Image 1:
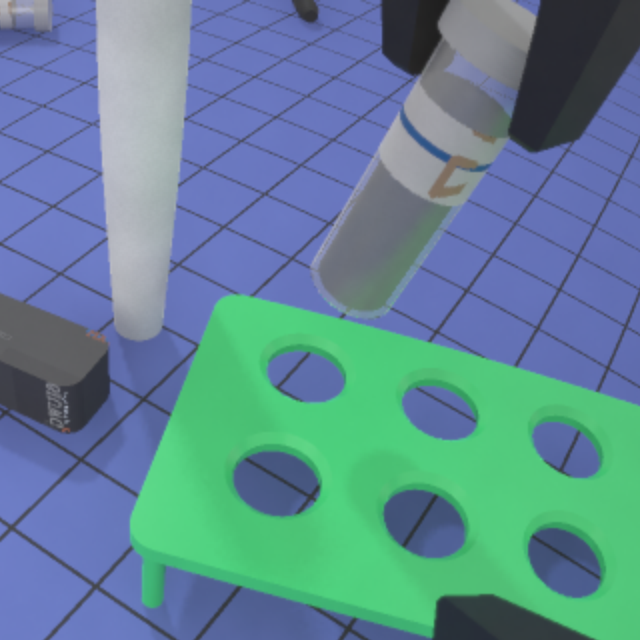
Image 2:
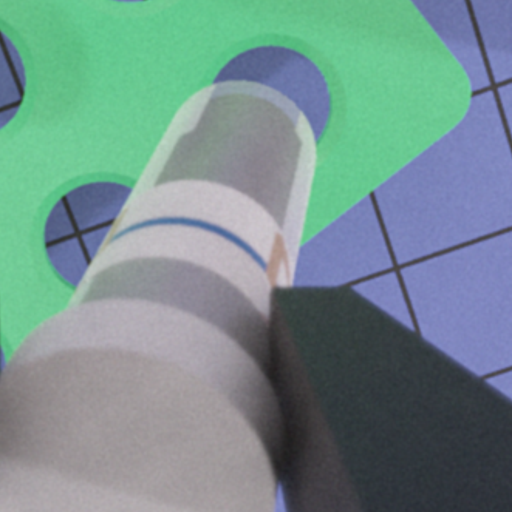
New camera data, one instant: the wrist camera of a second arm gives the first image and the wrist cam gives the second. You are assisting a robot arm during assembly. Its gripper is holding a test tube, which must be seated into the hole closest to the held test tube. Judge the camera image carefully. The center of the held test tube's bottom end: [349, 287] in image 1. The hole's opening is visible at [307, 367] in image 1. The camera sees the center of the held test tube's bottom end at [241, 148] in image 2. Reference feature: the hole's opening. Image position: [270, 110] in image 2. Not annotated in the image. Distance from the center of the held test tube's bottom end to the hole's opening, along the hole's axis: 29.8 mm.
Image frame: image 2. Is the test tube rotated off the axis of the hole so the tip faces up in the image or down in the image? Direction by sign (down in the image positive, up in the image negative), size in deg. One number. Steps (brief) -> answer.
Tip at [241, 148]
50 mm back along its center line: [163, 361]
If it were straight, that would be at [291, 277]
The difference has a component of 91.2 px down in the image
At about 11.51 px/mm, that's 91.2 / 11.51 = 7.9 mm
Its tail end leans asin(7.9 / 50) = 9° that way, so its tip points up in the image
=> -9
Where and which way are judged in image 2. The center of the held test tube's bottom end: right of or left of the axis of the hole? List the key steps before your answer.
Tip at [241, 148], hole at [270, 110]
Gap along the axis ≈ 29.8 mm
Pushed straight in, it lands at [225, 107]
Its miss has a component of 44.9 px left
Scale that way ≈ 6.68 px/mm
Offset = 44.9 / 6.68 = 6.7 mm
=> Left
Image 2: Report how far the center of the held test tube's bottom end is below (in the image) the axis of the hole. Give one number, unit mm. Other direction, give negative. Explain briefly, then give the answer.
Tip at [241, 148], hole at [270, 110]
Gap along the axis ≈ 29.8 mm
Pushed straight in, it lands at [225, 107]
Its miss has a component of 2.3 px up in the image
Scale that way ≈ 6.57 px/mm
Offset = 2.3 / 6.57 = 0.4 mm
=> -0.4
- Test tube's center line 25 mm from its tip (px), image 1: [405, 200]
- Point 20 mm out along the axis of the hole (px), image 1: [322, 303]
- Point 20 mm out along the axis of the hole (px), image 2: [286, 136]
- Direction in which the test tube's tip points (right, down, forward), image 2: [0.21, -0.37, 0.91]
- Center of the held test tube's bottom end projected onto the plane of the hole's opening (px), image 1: [325, 386]
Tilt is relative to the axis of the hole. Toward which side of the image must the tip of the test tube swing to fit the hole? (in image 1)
Right
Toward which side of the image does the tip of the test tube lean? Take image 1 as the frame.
Left
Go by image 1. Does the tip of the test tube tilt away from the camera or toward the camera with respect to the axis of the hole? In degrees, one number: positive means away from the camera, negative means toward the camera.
1
